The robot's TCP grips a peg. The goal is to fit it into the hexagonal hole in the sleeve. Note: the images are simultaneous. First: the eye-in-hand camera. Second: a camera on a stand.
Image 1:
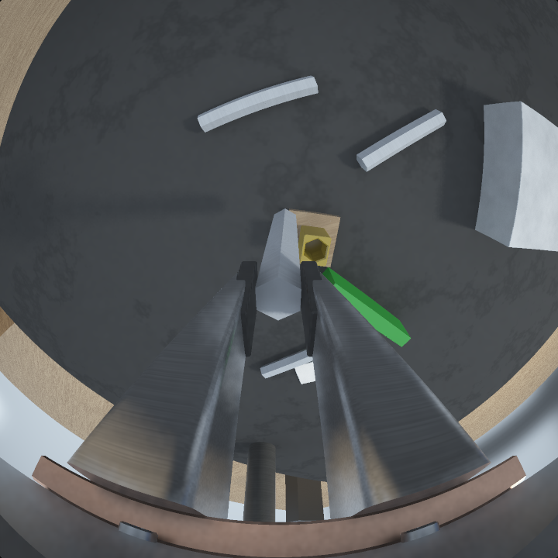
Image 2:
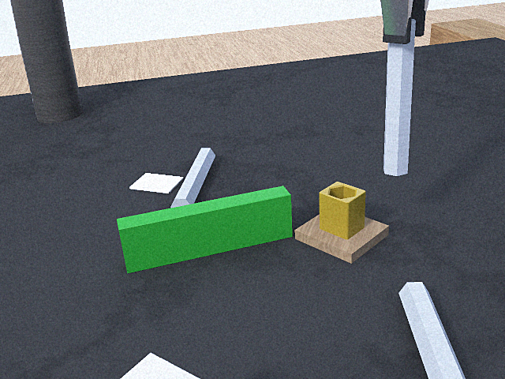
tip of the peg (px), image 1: (285, 220)
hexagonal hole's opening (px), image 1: (315, 250)
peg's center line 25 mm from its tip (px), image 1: (284, 230)
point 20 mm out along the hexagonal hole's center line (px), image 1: (319, 259)
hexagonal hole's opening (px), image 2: (342, 191)
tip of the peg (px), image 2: (395, 171)
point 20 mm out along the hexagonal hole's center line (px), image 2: (342, 166)
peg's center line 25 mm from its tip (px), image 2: (396, 138)
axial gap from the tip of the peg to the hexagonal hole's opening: 12.5 mm
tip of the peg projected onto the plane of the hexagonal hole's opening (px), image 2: (394, 186)
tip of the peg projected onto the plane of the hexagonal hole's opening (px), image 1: (284, 217)
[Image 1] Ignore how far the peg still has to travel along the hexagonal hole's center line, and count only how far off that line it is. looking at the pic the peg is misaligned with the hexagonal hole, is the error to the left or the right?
to the left
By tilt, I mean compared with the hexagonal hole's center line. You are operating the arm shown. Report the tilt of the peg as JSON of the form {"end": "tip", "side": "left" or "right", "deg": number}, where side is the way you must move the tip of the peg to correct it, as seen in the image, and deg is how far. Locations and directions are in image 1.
{"end": "tip", "side": "left", "deg": 3}
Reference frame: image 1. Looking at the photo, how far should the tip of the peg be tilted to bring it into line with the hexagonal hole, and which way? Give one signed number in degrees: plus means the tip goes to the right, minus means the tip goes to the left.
-3°
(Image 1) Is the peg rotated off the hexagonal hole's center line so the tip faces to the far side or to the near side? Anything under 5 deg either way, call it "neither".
neither
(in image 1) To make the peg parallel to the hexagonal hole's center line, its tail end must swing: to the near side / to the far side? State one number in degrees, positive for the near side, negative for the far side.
1
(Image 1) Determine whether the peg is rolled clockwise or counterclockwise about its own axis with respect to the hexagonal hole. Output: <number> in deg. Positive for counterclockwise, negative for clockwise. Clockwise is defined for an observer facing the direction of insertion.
7
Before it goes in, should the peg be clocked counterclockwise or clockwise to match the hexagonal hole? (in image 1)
clockwise
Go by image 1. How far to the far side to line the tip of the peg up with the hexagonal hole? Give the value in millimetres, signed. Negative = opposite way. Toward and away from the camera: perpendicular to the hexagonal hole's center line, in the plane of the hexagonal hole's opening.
35.2
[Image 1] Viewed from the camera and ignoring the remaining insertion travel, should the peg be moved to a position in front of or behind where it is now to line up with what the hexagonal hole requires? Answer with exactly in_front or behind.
behind
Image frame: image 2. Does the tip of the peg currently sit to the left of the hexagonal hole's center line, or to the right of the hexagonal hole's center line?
right
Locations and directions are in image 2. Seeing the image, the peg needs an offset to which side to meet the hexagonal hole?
The left
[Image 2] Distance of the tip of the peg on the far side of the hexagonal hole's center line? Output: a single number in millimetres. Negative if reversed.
11.2
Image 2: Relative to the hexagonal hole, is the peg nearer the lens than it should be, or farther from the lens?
Farther
